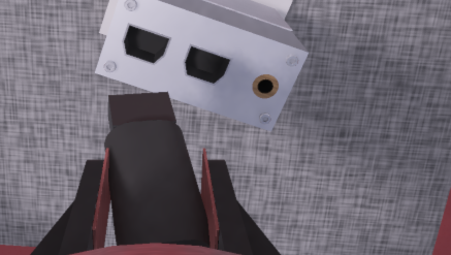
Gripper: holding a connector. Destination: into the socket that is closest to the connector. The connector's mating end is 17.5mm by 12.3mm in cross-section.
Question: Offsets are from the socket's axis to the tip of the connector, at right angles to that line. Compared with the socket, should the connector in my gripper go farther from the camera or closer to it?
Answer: It should go farther from the camera.

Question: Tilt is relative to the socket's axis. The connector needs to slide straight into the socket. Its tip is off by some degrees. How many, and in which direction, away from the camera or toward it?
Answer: 17 degrees, toward the camera.

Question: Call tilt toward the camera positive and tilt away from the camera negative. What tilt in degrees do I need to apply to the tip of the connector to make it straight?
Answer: -17°

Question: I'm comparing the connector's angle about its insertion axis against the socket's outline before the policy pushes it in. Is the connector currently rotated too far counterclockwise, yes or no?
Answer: Yes.

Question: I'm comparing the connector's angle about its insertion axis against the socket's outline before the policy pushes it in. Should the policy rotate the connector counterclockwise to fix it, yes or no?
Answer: No.

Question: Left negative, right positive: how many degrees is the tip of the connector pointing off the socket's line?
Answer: -16°

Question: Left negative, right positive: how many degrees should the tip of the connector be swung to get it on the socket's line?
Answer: 16°

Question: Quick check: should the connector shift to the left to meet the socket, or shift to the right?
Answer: It should shift to the left.
